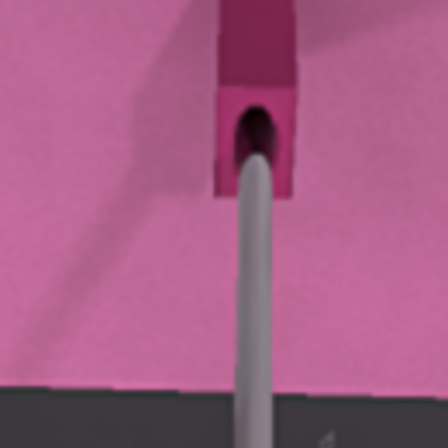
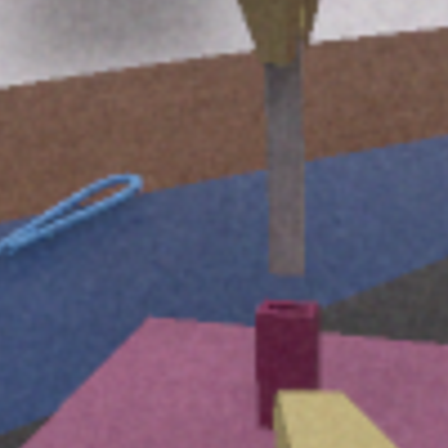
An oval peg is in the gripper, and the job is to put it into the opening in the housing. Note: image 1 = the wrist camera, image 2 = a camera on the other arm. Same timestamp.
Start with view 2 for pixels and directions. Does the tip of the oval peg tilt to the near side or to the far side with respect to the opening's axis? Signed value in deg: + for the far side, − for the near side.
0
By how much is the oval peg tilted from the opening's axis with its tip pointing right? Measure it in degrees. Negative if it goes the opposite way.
0
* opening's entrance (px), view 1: [254, 146]
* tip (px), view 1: [255, 190]
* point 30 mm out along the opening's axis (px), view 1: [255, 360]
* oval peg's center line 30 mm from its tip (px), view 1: [253, 420]
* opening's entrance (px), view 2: [288, 306]
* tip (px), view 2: [287, 273]
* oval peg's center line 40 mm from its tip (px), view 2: [282, 67]
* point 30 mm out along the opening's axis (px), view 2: [285, 156]
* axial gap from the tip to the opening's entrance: 7.0 mm
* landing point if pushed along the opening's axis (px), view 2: [287, 306]
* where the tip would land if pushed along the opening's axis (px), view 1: [255, 145]
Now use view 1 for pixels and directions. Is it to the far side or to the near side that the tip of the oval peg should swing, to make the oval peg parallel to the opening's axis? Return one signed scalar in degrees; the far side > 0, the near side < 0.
0
